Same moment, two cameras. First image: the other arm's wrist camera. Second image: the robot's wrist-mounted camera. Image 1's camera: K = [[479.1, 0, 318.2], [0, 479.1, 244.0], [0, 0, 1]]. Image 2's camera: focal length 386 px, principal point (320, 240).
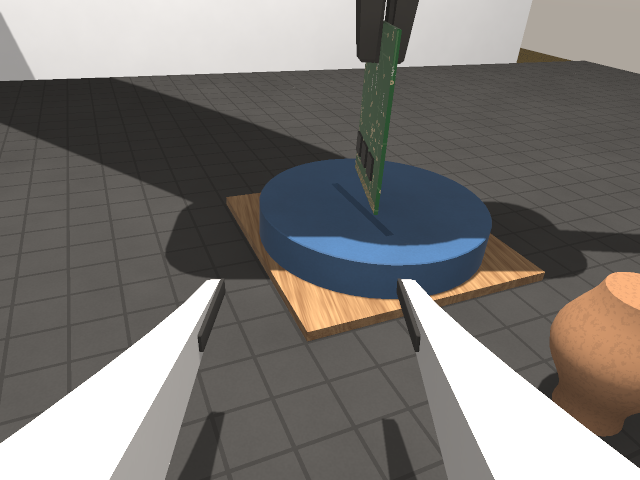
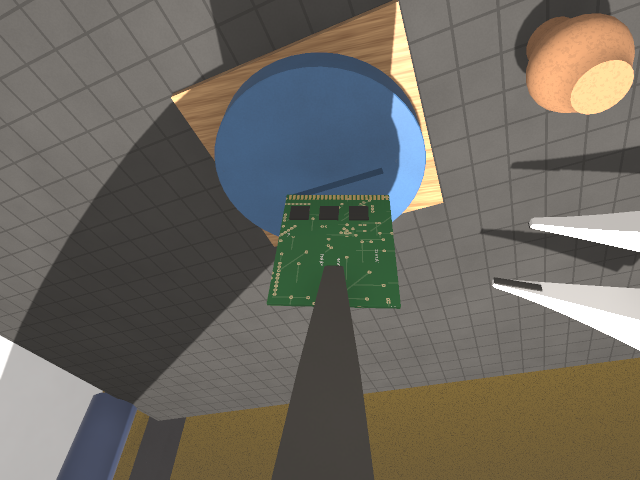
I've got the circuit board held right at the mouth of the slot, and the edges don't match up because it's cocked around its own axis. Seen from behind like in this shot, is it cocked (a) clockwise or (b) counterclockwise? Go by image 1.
a
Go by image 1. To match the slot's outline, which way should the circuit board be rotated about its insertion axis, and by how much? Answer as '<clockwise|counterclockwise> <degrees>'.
counterclockwise 19
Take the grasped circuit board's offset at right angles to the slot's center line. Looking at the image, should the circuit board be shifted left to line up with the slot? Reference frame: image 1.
Yes
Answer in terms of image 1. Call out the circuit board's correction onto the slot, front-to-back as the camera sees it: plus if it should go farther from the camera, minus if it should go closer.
+2 mm
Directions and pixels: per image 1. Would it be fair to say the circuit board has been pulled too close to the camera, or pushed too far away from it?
pulled
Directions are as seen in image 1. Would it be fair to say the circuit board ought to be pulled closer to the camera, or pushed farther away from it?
pushed
